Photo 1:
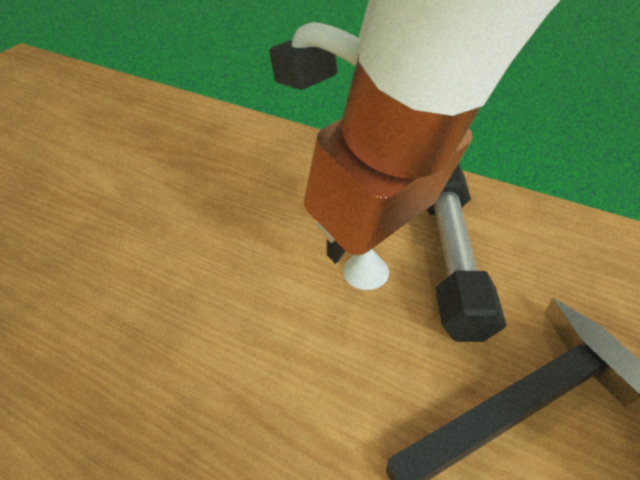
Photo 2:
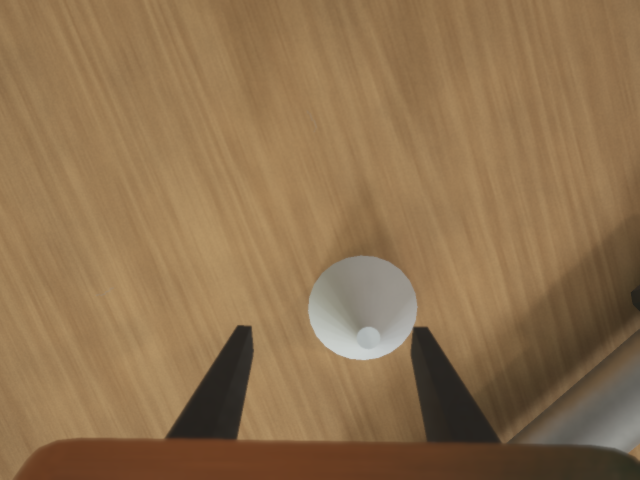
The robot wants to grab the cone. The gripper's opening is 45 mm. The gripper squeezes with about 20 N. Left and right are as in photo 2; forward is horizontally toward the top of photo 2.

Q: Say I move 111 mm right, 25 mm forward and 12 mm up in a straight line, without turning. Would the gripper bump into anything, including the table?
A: No
